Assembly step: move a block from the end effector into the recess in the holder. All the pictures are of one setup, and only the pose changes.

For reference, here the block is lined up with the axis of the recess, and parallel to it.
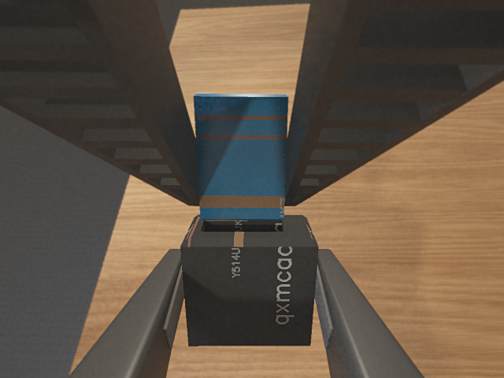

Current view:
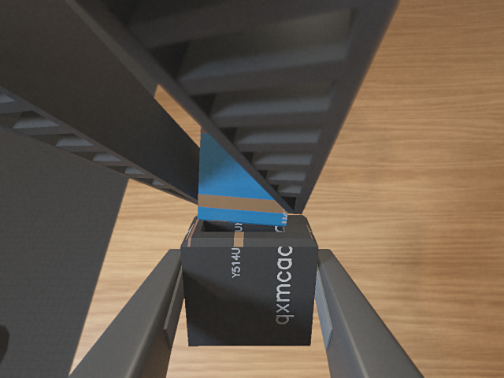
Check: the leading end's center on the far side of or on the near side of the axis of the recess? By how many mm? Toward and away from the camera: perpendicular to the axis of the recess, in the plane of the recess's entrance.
Near side, 5.7 mm

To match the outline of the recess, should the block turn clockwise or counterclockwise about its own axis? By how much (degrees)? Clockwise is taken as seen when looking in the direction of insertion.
0 degrees

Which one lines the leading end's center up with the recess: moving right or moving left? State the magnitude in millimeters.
Right, 0.2 mm
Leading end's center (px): [242, 218]
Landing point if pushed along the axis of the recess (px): [242, 233]

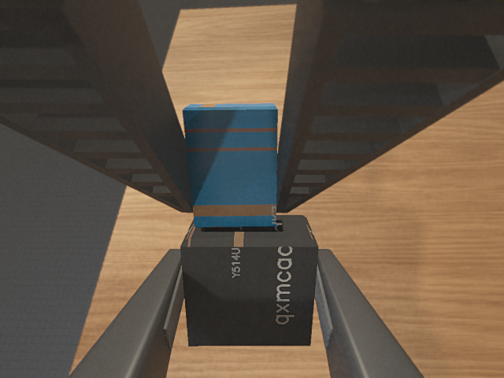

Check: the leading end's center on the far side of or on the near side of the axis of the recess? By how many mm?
Far side, 1.9 mm

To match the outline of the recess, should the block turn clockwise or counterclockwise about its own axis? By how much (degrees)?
0 degrees

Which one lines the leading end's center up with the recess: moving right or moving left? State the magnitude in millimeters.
Right, 2.3 mm
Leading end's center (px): [236, 221]
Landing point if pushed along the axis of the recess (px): [236, 223]
